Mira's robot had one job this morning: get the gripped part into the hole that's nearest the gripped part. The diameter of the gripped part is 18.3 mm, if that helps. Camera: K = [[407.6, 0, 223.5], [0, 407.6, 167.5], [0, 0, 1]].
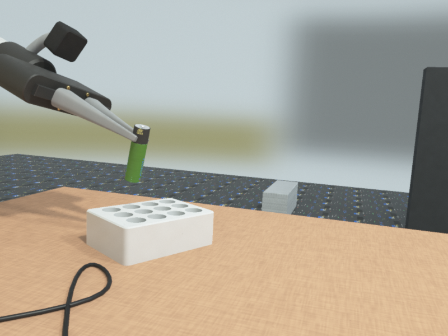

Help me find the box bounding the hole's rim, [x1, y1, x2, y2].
[122, 204, 140, 208]
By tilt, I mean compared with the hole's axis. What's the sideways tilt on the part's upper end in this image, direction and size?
Right, 9°
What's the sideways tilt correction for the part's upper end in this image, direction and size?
Left, 9°
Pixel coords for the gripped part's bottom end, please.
(132,179)
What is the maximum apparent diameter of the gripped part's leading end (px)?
16 px
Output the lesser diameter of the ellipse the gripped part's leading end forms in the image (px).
6 px
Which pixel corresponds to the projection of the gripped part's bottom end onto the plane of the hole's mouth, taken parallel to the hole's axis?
(131,206)
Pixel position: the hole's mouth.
(131,206)
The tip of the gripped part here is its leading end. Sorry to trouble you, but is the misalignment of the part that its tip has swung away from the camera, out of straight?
Yes
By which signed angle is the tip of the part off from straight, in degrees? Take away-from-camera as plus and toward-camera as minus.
+13°
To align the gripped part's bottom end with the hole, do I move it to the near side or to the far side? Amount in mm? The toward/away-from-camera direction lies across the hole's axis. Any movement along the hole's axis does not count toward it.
Can't tell exactly from this view: probably between 4 mm to the near side and 17 mm to the far side. A closer look or another angle would help.
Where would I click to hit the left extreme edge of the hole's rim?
(122,206)
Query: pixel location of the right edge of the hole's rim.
(140,206)
